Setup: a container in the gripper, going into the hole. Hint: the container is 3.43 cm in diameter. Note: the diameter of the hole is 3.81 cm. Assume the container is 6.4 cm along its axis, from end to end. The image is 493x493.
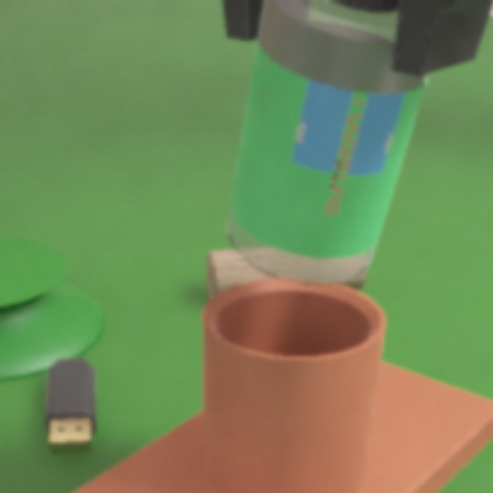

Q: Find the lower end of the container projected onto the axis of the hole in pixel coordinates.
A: (297, 248)
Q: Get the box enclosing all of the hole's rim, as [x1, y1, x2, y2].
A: [215, 283, 371, 353]
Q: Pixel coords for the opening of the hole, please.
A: (293, 315)
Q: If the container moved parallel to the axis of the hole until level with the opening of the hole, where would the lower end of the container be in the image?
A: (293, 315)
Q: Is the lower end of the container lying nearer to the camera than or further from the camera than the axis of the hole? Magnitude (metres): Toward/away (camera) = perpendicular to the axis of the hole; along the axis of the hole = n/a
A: 0.000 m
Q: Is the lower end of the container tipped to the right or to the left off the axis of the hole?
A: left
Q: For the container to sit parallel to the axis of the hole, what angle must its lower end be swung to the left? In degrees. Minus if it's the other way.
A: -9
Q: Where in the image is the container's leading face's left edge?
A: (233, 236)
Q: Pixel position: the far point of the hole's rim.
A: (295, 283)
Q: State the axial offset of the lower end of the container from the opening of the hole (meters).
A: 0.016 m
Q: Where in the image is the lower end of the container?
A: (297, 248)
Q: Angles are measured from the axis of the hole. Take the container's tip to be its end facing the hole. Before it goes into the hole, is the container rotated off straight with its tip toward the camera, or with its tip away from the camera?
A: It's rotated with its tip away from the camera.
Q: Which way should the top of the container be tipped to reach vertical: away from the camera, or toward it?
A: away
